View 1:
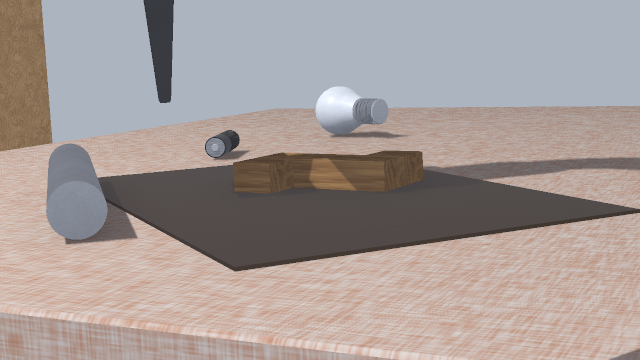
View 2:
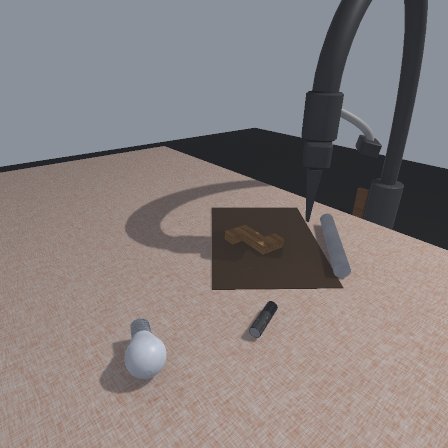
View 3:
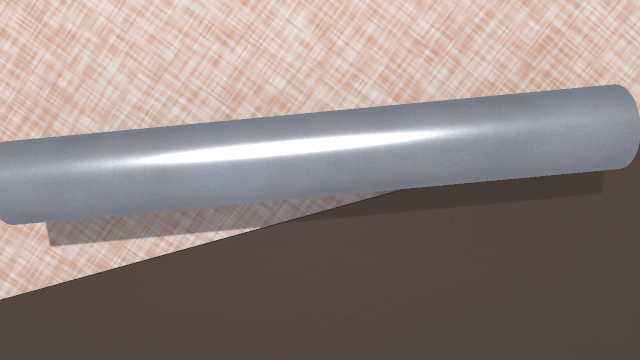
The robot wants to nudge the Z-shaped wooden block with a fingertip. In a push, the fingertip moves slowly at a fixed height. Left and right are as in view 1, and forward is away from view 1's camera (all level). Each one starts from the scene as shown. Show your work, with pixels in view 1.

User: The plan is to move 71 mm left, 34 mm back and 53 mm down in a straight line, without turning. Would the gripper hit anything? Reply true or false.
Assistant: Path of the gripper's tip: (164, 102) to (41, 199)
Height above the table: 61 mm to 8 mm
After 59 mm, a finger hits the steel rod at (83, 162).
Answer: true

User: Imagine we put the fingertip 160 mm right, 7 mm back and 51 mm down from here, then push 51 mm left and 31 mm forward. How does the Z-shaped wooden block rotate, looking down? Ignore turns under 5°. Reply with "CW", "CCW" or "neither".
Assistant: Center of mass: (329, 171)
Path: (425, 174) to (341, 171)
The line of the push goes through the center of mass.
That leaves almost no lever to turn it.
Answer: neither

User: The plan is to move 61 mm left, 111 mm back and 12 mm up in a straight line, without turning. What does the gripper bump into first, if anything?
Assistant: Path of the gripper's tip: (164, 102) to (8, 96)
Height above the table: 61 mm to 72 mm
Nothing is in the way.
Answer: Nothing

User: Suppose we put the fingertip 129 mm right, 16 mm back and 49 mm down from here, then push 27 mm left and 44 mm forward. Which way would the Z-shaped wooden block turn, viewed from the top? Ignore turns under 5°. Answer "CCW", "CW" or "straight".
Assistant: Center of mass: (329, 171)
Path: (376, 175) to (330, 168)
The line of the push goes through the center of mass.
The fingertip meets that side 63° from head-on, so it slides along it, and the force ends up right of the center of mass.
That turns it counterclockwise.
Answer: CCW

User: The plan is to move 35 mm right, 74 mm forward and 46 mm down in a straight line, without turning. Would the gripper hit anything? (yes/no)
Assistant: Path of the gripper's tip: (164, 102) to (235, 159)
Height above the table: 61 mm to 14 mm
Nothing is in the way.
Answer: no

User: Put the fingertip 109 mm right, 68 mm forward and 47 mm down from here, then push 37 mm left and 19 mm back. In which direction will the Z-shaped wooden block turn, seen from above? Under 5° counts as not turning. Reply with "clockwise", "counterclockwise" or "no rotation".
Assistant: Center of mass: (329, 171)
Path: (340, 157) to (287, 163)
Looking along the push, its line passes 31 mm right of the center of mass.
Pushing on the right turns it counterclockwise.
Answer: counterclockwise

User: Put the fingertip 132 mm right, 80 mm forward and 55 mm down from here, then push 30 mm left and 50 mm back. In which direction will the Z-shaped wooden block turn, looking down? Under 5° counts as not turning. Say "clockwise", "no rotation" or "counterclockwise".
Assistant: Center of mass: (329, 171)
Path: (372, 166) to (331, 177)
The line of the push goes through the center of mass.
That leaves almost no lever to turn it.
Answer: no rotation

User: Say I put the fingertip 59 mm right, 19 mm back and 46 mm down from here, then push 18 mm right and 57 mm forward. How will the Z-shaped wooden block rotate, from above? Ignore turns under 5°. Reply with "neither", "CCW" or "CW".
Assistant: Center of mass: (329, 171)
Path: (262, 175) to (294, 163)
Looking along the push, its line passes 25 mm left of the center of mass.
Pushing on the left turns it clockwise.
Answer: CW
